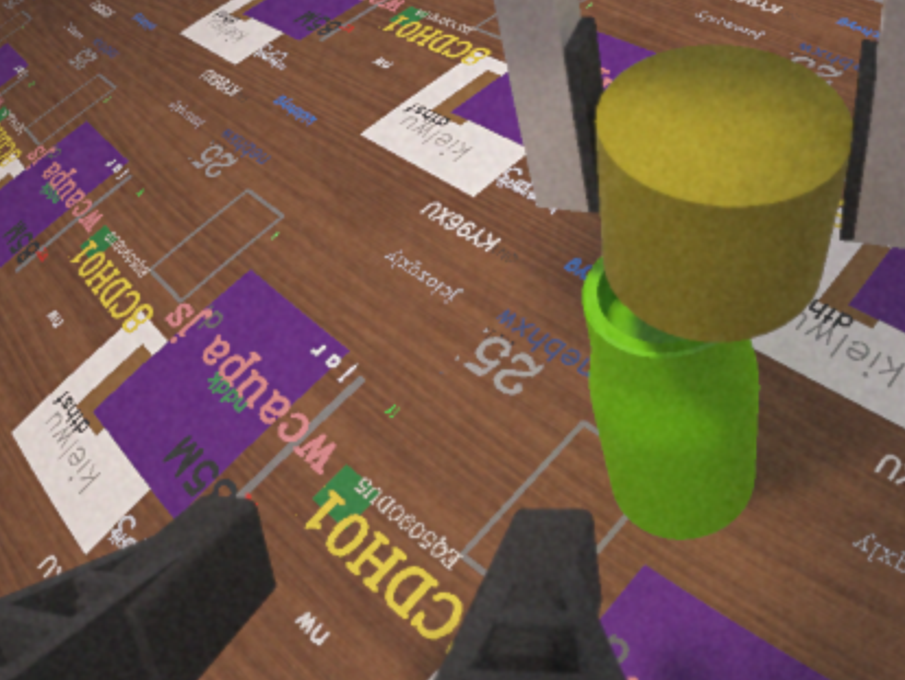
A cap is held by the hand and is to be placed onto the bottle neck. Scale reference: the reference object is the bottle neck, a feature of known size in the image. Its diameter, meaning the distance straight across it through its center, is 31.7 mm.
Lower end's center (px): (713, 254)
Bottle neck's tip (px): (665, 287)
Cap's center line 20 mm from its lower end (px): (721, 169)
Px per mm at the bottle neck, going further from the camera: 4.0
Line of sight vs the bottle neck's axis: 41°
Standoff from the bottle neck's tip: 12.2 mm
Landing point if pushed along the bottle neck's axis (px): (714, 299)
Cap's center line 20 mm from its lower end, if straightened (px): (711, 167)

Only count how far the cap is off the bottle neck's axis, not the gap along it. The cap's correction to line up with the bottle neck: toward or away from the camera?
Away

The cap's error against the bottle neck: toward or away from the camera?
Toward

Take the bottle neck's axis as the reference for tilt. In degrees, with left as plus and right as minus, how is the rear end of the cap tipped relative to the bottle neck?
-4°
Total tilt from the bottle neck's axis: 4°
